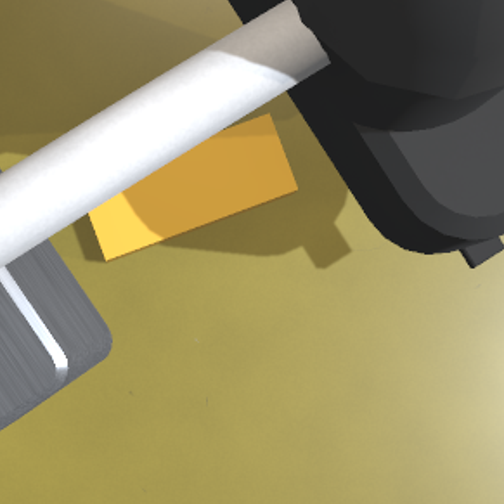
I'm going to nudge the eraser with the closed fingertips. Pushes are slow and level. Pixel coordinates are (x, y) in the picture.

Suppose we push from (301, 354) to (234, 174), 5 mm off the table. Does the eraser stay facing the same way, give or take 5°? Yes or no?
No
